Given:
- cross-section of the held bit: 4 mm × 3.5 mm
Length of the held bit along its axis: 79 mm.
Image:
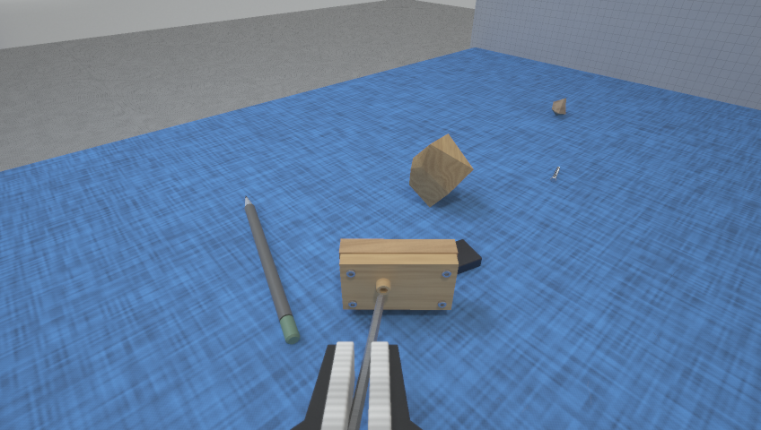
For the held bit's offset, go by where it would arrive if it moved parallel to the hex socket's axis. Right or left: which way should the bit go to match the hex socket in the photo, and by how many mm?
Right, 1.1 mm
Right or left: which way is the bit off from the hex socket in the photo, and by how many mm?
Left, 1.1 mm
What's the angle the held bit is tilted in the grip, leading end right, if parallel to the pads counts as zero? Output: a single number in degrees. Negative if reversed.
7
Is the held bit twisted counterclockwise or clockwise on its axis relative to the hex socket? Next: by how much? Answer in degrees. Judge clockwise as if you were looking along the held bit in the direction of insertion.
Unclear from this view: probably between 34° clockwise and 9° counterclockwise. I'd look again from closer, or from another side.
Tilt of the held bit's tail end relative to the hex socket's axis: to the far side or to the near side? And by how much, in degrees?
17° to the near side
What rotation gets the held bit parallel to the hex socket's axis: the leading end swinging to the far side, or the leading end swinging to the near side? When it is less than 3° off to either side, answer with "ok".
Near side
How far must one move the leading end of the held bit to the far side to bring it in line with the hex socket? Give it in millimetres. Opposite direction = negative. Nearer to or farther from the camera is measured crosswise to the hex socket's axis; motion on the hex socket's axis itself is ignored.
0.3
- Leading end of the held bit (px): (381, 297)
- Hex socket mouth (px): (383, 290)
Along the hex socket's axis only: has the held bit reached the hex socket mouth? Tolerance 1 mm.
No
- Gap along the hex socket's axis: 4.7 mm
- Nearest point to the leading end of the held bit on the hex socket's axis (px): (383, 297)
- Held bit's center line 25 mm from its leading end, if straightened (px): (381, 341)
